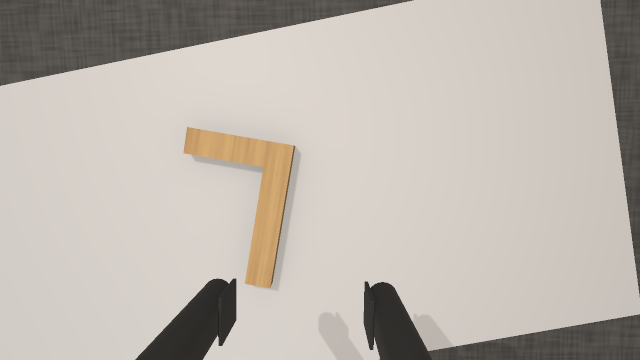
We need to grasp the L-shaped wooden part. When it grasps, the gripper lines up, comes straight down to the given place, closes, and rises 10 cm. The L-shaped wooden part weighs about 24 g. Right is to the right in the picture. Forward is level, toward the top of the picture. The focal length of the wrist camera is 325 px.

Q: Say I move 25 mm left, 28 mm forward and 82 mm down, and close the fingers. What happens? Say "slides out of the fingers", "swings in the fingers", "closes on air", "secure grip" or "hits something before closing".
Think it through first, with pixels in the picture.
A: Open fingertips: (232, 206) and (312, 208)
Their height above the table: 34 mm
Way in: clear.
Between the pads: nothing. They close 22 mm short of it.
Answer: closes on air

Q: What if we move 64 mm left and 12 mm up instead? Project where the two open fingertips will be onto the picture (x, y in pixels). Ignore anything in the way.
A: (67, 311) and (204, 314)

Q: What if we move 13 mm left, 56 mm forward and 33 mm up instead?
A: (166, 173) and (337, 176)

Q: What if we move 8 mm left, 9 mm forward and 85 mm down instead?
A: (258, 233) and (337, 235)

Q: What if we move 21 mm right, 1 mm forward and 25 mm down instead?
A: (290, 275) and (398, 278)

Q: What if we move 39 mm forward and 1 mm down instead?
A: (235, 209) and (364, 211)

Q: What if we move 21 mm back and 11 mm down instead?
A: (243, 331) and (360, 334)
